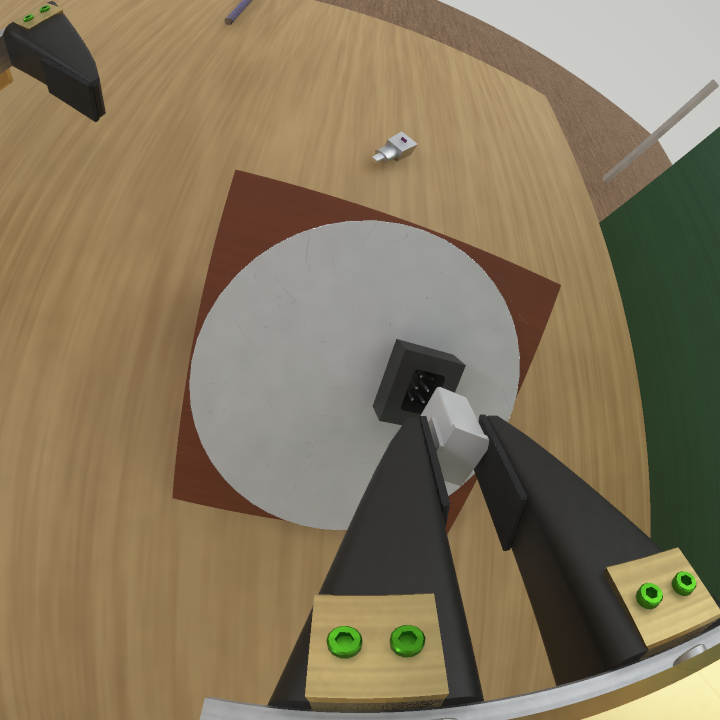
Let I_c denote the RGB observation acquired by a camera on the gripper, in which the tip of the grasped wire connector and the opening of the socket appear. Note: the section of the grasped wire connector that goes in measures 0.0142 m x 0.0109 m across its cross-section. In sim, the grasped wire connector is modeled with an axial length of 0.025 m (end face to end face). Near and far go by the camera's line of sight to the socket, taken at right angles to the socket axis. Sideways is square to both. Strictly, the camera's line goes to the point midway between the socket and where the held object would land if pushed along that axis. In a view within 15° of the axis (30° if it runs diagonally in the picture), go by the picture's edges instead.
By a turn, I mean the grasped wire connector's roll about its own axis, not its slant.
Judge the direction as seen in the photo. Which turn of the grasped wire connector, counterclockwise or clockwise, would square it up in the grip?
Counterclockwise

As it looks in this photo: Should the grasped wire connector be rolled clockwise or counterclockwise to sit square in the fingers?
Counterclockwise
